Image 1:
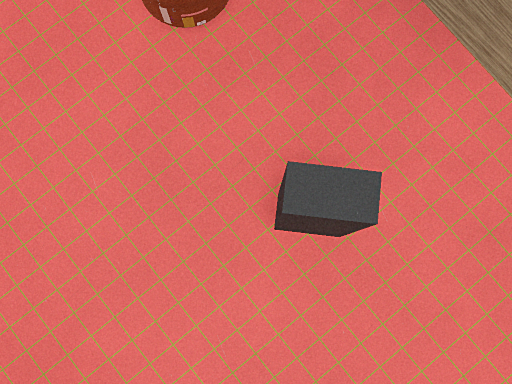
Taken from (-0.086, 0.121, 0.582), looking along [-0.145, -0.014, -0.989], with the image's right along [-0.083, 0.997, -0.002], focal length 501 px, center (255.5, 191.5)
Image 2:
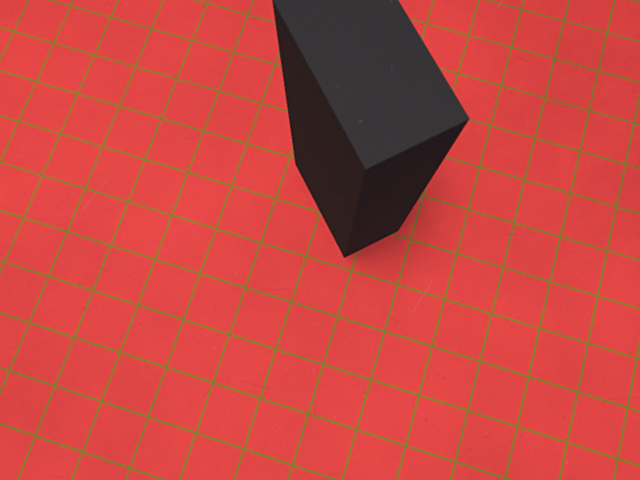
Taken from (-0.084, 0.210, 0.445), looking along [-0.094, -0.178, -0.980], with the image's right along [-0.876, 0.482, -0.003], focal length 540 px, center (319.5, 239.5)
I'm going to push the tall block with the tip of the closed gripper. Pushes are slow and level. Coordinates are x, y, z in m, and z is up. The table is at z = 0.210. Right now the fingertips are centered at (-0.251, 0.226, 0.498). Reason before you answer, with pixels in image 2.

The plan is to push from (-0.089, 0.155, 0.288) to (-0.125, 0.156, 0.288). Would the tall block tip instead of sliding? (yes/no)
Center of mass: (353, 149)
Path: (248, 179) to (353, 129)
The push is 0.078 m up, and the edge of the base is 0.014 m past the center of mass.
Tipping takes table friction over about 0.2, and most tables have more.
Answer: yes
